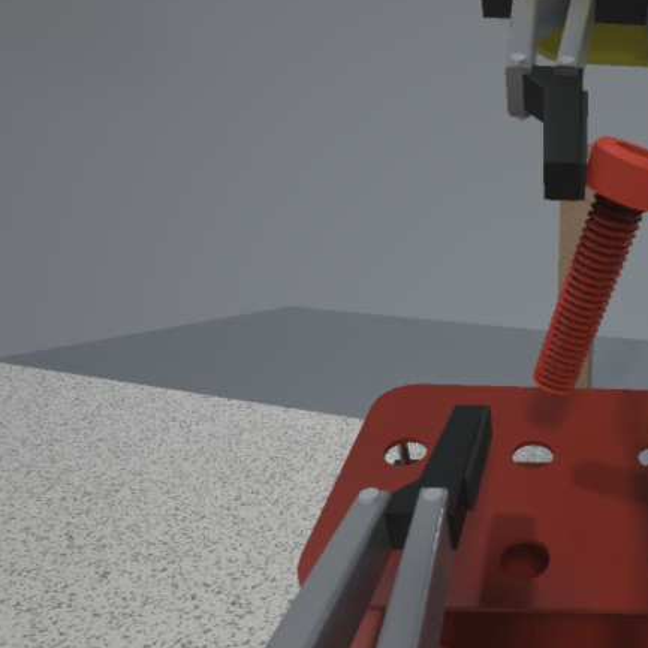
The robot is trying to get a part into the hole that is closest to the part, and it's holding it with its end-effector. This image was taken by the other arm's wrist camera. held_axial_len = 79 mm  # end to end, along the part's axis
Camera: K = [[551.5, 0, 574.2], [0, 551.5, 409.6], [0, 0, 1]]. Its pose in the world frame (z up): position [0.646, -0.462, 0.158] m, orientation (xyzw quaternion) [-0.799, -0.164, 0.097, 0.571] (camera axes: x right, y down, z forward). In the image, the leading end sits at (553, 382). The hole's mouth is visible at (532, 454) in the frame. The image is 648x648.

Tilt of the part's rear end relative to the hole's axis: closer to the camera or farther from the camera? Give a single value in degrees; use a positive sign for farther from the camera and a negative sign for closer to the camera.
1
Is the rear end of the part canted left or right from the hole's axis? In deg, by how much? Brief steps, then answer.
Leading end at (553, 382)
50 mm back along its center line: (602, 250)
If it were straight, that would be at (555, 243)
The difference has a component of 47.5 px right
At about 3.32 px/mm, that's 47.5 / 3.32 = 14.3 mm
Its rear end leans asin(14.3 / 50) = 17° that way, so its leading end points left
Answer: 17° right
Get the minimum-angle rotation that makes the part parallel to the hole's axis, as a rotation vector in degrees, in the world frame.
[8, -14, -5]
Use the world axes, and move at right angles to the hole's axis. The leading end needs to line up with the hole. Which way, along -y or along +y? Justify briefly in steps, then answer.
Move right ≈ -7.4 mm, along [0.91, 0.42, 0.01]
Move farther from the camera ≈ 2.1 mm, along [-0.40, 0.86, 0.31]
y: -7.4 × 0.42 + 2.1 × 0.86 = -1.3 mm
Answer: -y
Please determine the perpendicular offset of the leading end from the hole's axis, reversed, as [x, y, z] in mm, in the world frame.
[-7.6, -1.3, 0.6]
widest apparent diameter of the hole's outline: 41 px
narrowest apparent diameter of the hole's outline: 28 px
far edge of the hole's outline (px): (533, 440)
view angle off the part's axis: 59°
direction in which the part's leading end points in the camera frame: [-0.32, 0.77, 0.55]
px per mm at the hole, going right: 2.5
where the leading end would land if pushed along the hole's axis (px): (551, 457)
